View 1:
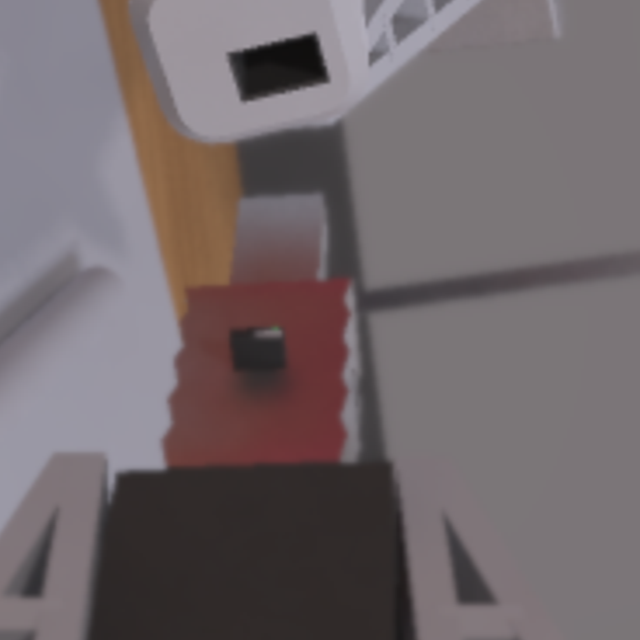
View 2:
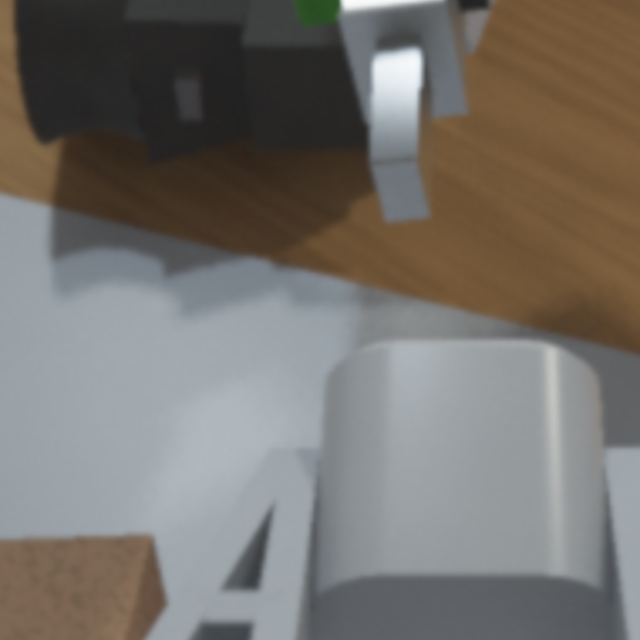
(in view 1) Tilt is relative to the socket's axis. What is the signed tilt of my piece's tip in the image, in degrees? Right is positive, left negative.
3°
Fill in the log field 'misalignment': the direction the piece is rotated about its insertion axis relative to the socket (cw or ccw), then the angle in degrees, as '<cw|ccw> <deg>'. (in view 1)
cw 9
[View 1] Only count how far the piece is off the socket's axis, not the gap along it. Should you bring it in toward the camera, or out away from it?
In toward the camera
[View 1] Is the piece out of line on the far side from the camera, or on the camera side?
On the far side from the camera, 2.5 mm.
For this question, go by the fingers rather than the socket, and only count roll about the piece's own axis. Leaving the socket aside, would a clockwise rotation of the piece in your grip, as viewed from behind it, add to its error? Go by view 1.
No
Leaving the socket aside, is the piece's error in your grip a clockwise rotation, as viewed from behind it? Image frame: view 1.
No
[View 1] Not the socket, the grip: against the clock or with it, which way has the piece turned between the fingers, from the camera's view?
against
